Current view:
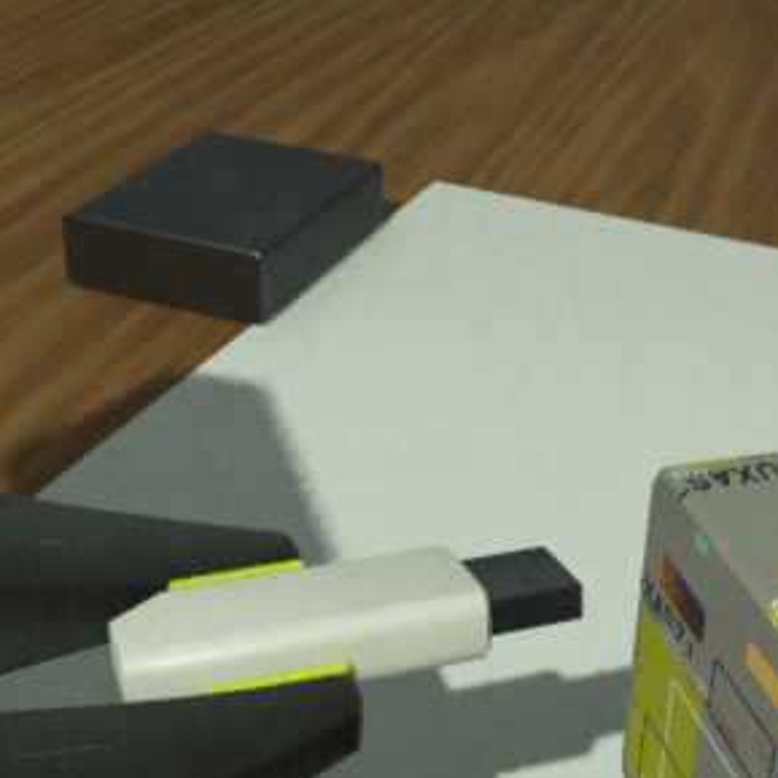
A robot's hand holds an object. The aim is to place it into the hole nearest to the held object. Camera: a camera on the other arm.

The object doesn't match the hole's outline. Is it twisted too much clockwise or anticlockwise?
anticlockwise
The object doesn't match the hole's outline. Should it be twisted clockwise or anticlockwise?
clockwise
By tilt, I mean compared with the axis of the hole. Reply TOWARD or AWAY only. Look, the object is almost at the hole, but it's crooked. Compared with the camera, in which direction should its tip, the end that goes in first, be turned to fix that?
TOWARD
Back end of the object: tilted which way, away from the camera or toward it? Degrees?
Toward the camera, 2°
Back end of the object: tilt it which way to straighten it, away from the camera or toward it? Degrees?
Away from the camera, 2°
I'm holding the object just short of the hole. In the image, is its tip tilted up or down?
Up
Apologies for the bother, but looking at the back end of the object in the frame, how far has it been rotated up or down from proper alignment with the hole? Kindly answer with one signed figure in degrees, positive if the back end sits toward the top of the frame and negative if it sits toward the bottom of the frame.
-2°
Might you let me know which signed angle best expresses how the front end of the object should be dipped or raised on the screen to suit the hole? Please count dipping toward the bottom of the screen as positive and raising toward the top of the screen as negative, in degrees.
+2°
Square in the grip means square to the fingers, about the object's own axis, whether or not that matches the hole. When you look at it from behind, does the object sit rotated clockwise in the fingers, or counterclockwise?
counterclockwise
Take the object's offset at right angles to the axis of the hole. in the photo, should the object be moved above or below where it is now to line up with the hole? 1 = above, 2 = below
2
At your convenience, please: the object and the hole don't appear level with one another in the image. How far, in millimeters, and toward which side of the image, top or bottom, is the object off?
Toward the top, 4 mm
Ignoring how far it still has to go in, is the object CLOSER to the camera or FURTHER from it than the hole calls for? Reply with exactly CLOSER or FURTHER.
CLOSER
